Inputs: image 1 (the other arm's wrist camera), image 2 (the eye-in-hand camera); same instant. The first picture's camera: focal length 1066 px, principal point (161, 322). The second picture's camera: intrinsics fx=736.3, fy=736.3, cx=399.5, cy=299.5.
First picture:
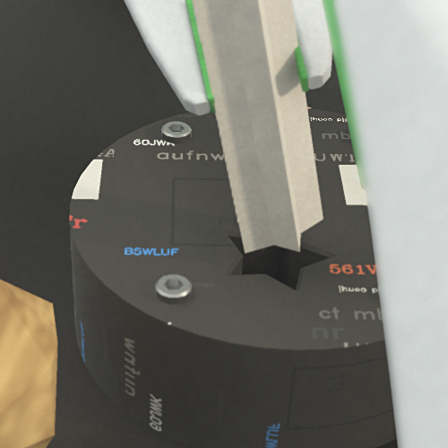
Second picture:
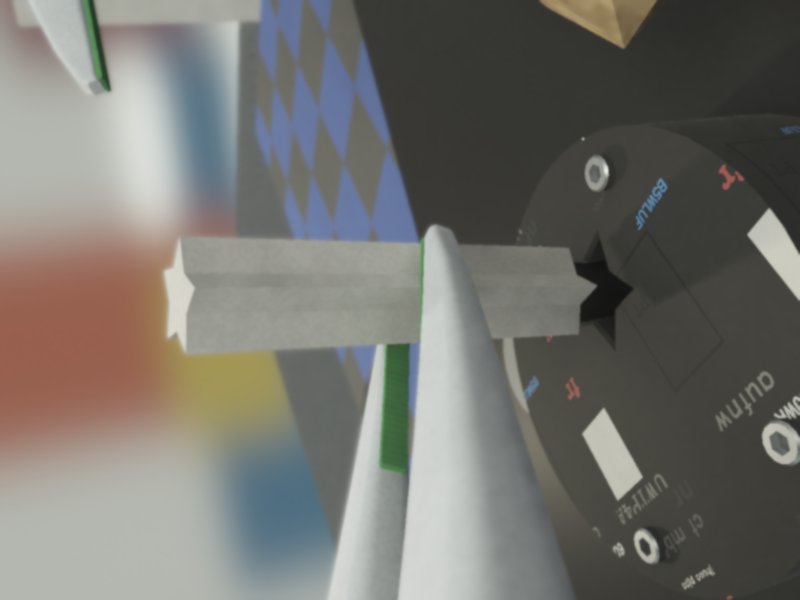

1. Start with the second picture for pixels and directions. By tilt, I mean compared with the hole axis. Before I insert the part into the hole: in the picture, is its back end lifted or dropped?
Lifted
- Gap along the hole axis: 6.5 mm
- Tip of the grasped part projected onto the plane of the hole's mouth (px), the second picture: (592, 287)
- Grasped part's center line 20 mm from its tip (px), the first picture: (261, 139)
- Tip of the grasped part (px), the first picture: (277, 229)
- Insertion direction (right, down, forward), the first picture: [-0.01, 0.76, 0.65]
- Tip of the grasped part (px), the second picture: (563, 292)
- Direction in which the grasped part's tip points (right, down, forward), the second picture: [0.86, -0.01, 0.52]
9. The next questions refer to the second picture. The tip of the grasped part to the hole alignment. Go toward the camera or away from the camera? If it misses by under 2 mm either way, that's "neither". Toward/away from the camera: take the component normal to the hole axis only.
neither
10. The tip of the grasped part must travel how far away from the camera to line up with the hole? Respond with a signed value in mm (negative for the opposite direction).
-0.6
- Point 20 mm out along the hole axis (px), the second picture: (505, 307)
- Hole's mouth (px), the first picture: (274, 253)
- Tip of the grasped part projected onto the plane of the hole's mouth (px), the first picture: (274, 256)
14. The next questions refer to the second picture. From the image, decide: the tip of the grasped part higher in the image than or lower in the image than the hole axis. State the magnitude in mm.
Higher, 0.8 mm
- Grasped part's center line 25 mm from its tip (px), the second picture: (458, 294)
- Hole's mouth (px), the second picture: (594, 291)
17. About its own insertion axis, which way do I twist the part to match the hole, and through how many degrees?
Clockwise, through 6 degrees.
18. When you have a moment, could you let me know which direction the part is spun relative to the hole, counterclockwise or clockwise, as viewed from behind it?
Counterclockwise
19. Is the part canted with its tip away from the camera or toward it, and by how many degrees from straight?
Tip away from the camera, 11°
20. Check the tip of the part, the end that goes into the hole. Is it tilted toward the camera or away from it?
Away from it
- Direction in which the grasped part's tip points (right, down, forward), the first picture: [0.21, 0.74, 0.64]
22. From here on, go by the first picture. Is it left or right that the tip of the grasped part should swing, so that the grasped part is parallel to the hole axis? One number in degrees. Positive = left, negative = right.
13
